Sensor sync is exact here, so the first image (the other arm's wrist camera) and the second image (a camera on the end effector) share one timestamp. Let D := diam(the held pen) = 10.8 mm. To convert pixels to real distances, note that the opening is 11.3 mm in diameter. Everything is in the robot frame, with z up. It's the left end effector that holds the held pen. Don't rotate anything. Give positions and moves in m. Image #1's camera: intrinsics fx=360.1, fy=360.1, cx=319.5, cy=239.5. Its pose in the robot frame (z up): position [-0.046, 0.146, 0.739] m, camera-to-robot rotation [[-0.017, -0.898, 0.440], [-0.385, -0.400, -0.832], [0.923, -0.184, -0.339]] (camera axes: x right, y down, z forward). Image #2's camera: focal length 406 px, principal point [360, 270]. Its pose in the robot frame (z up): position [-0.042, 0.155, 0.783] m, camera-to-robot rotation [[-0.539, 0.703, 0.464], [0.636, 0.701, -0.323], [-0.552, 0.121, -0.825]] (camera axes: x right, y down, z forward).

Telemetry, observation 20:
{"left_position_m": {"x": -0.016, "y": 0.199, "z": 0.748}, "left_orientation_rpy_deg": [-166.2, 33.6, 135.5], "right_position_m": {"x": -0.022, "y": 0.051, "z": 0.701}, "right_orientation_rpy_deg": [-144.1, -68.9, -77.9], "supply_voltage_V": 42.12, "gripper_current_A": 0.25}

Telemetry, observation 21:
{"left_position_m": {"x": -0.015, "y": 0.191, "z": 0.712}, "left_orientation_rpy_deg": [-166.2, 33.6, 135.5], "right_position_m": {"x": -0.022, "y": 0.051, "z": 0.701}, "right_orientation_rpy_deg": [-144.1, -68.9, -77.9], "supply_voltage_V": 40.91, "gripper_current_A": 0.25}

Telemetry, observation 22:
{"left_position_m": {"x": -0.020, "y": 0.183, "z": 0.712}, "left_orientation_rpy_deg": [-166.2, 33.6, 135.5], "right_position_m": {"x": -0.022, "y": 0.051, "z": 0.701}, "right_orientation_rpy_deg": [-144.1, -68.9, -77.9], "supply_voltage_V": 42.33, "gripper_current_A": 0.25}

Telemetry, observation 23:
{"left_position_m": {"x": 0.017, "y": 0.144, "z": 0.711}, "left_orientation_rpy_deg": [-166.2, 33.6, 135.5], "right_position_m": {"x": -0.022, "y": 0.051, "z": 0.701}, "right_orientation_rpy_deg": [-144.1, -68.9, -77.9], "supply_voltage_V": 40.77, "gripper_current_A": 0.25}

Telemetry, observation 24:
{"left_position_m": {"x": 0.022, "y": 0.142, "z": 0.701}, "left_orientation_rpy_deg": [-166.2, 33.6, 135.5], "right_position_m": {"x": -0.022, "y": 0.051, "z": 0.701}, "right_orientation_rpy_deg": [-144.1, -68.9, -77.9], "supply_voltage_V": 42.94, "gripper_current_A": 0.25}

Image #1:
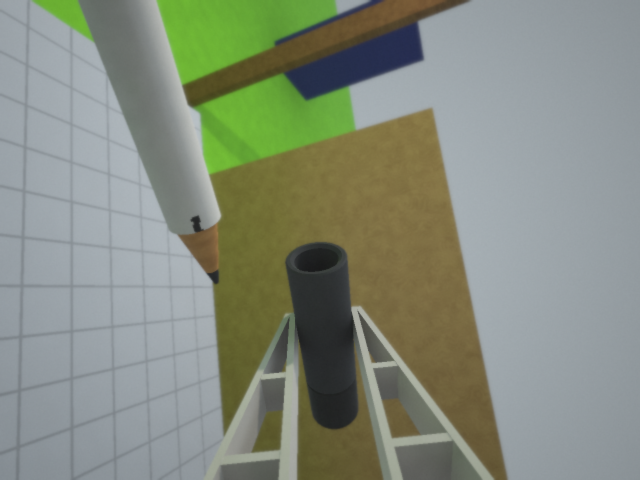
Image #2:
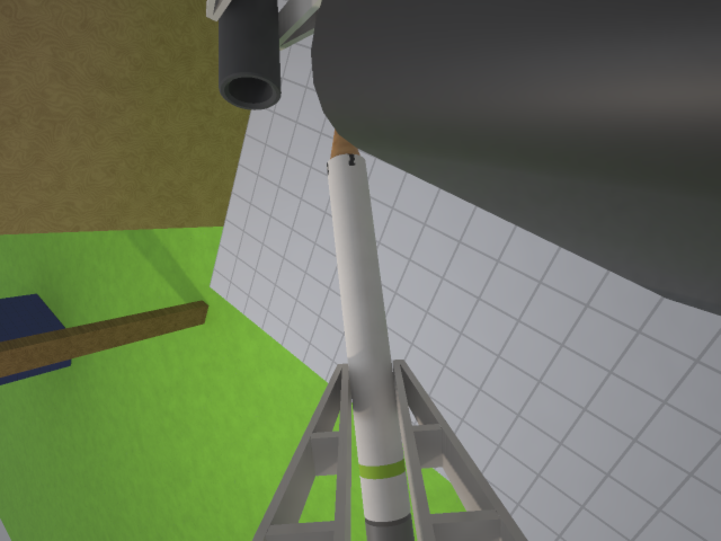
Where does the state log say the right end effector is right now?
{"x": -0.022, "y": 0.051, "z": 0.701}
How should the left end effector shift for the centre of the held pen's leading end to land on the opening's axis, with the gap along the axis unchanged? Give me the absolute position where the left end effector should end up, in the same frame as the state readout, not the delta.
{"x": 0.029, "y": 0.131, "z": 0.721}
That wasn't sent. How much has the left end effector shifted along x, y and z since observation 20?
{"x": 0.038, "y": -0.057, "z": -0.047}
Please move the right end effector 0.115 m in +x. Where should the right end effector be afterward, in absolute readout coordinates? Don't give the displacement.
{"x": 0.093, "y": 0.051, "z": 0.701}
